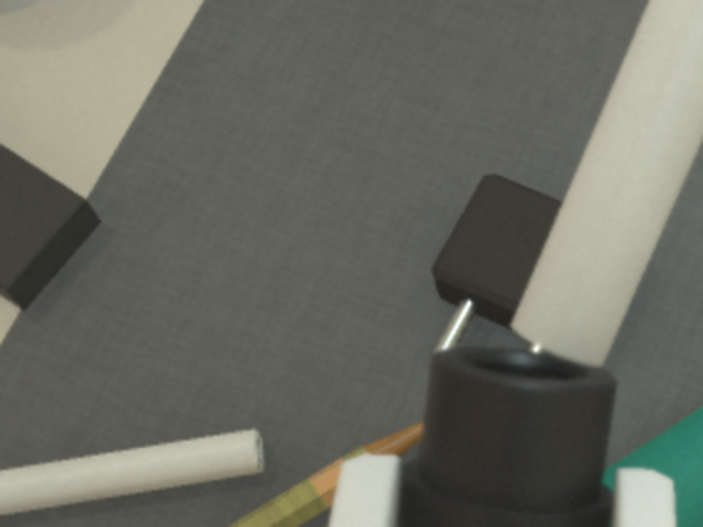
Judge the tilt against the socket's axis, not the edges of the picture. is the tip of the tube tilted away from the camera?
yes
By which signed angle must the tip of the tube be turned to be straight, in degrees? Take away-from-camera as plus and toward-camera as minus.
-2°
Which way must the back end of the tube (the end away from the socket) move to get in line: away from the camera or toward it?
Away from the camera
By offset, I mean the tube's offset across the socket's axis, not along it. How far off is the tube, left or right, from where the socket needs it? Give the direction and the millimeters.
2.8 mm right
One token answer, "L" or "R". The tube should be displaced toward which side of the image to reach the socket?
L
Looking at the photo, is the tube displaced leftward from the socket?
No
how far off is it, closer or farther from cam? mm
farther, 6.6 mm
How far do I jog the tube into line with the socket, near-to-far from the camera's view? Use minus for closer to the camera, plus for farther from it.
-6.6 mm
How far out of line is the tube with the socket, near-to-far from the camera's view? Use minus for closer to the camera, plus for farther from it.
+6.6 mm
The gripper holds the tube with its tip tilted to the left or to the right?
The tip is tilted to the left.
